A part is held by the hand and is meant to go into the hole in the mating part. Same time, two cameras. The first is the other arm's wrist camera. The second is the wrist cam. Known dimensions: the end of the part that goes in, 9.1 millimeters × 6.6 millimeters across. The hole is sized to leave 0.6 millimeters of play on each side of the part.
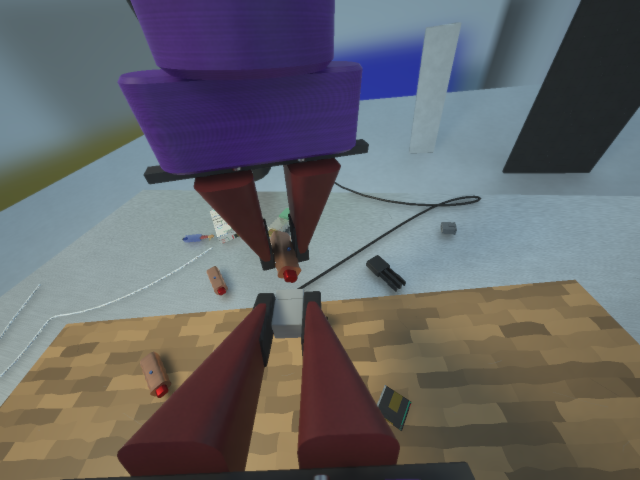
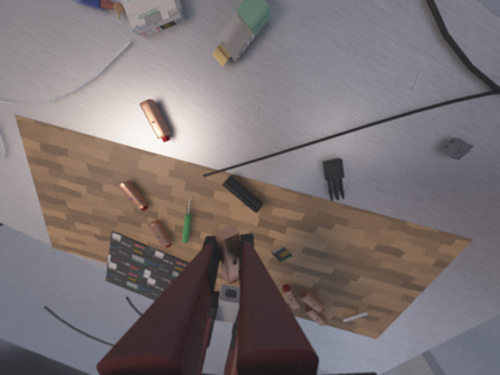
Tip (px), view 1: (291, 279)
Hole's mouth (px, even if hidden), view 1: (291, 296)
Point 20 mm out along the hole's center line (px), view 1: (293, 272)
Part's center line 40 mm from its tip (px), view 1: (281, 242)
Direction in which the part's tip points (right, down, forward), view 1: [0.30, 0.65, -0.70]
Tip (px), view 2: (233, 279)
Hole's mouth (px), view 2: (230, 293)
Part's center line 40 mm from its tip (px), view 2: (228, 239)
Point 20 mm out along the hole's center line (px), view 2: (235, 275)
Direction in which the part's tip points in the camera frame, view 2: [0.05, 0.92, 0.39]
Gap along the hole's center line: 15 mm
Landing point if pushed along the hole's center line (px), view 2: (229, 292)
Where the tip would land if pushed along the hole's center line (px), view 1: (289, 297)
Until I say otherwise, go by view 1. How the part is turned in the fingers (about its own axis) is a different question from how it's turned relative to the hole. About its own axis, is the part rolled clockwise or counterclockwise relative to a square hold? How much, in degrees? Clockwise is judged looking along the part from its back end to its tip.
Counterclockwise, 31°
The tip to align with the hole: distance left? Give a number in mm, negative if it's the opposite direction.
-1
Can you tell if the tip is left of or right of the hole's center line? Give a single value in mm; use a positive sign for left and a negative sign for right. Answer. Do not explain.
1
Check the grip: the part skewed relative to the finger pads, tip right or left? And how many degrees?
0°
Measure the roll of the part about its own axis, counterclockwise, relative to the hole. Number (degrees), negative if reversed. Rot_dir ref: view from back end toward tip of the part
31
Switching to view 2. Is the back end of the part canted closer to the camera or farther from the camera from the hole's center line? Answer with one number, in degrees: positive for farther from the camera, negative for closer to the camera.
-5
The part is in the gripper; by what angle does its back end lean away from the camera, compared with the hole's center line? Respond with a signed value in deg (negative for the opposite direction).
-5
